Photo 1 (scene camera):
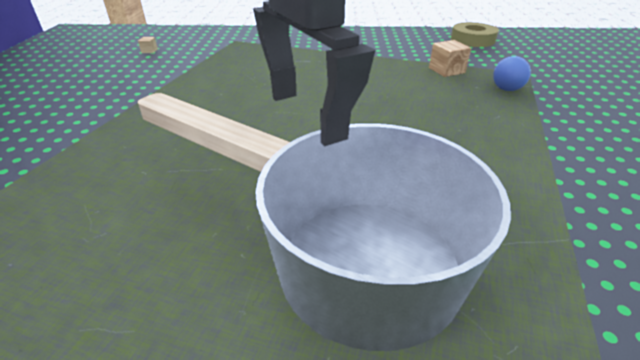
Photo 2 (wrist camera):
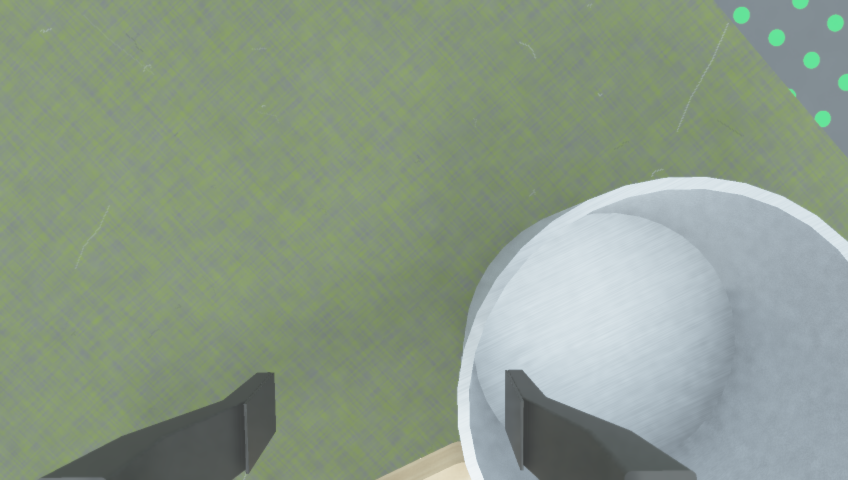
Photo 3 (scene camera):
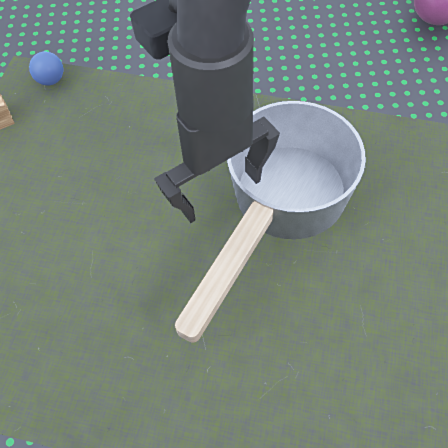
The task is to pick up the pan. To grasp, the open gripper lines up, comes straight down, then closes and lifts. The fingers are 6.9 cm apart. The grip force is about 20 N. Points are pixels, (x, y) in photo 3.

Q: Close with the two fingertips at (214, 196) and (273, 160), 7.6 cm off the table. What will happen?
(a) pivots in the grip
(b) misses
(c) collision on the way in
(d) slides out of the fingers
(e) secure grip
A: b
